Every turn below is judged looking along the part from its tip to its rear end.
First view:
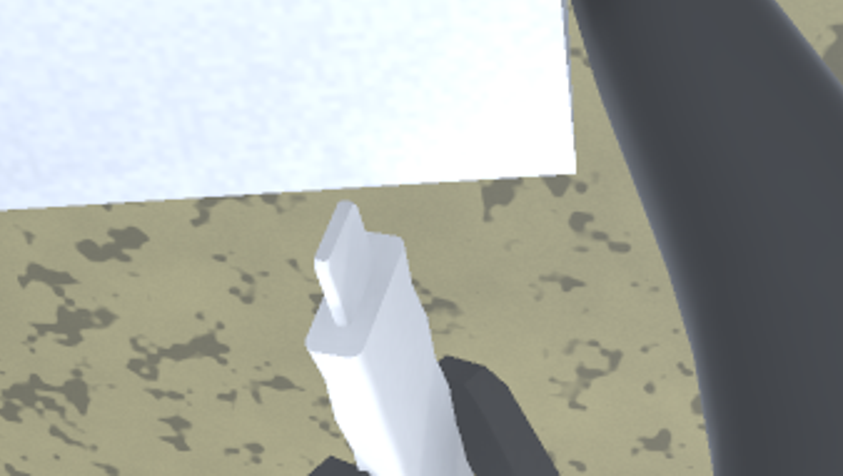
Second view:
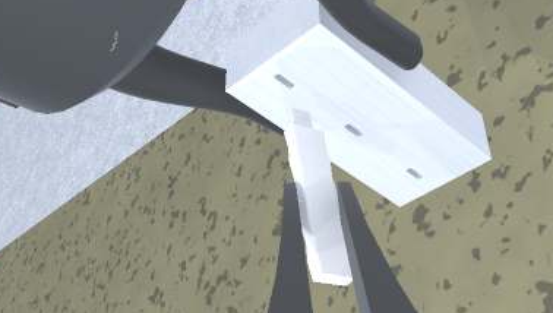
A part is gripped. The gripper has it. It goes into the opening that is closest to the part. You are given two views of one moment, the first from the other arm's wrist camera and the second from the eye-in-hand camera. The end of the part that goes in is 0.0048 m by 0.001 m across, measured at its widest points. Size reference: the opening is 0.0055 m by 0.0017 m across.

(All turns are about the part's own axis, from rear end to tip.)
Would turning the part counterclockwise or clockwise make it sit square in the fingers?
Clockwise
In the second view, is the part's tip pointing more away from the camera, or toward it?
Away
